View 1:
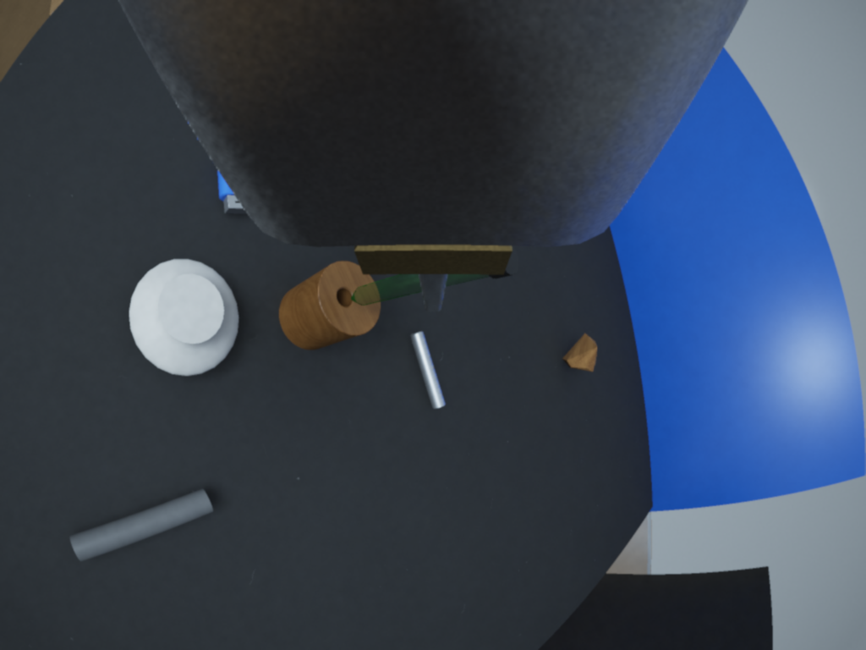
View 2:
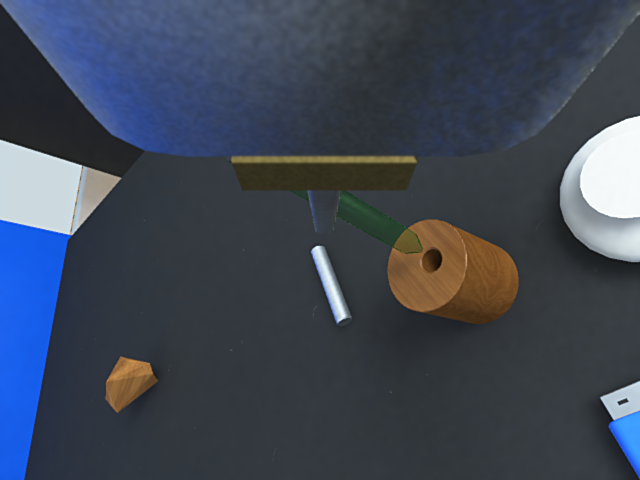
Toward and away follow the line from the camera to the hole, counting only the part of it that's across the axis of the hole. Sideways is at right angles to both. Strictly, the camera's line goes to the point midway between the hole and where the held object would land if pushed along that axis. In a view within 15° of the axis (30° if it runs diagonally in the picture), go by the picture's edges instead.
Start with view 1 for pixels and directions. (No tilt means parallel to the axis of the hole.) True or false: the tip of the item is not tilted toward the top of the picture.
False
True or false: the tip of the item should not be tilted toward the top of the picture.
True
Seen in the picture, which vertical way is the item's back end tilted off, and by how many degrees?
Down, 5°
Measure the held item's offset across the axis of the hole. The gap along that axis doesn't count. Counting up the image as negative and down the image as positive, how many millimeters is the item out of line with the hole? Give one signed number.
+2.0 mm
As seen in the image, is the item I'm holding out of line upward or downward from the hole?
downward
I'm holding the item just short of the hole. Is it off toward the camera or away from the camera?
It's off toward the camera.
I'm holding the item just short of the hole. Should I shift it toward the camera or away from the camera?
I should shift it away from the camera.
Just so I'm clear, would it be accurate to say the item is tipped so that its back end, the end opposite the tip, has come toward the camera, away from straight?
Yes
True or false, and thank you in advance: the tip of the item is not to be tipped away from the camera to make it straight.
True
